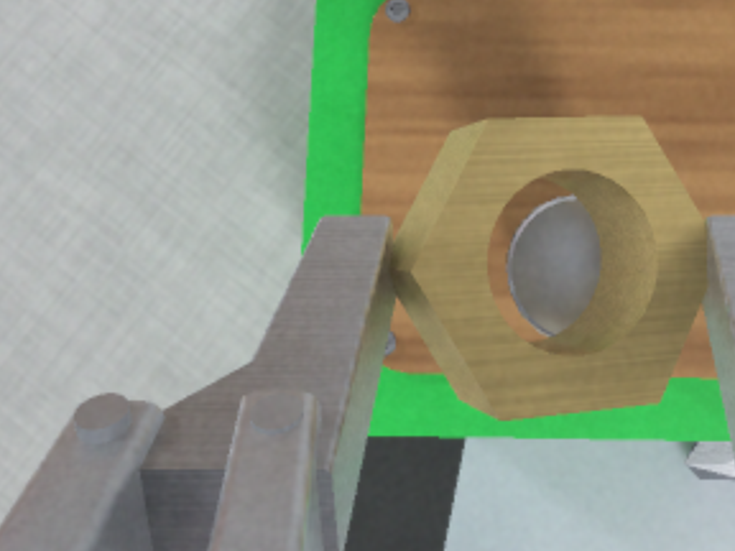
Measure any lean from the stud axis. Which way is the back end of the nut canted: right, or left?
It's canted right.
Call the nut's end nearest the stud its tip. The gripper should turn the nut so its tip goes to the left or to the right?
So the tip goes to the right.
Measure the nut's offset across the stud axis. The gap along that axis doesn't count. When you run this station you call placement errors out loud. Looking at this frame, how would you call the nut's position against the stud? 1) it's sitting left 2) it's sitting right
1
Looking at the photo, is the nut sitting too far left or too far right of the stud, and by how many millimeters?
Too far left, 7 mm
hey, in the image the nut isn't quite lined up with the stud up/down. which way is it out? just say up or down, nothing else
up
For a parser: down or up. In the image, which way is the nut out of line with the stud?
up
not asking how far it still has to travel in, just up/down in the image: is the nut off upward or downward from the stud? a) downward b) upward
b
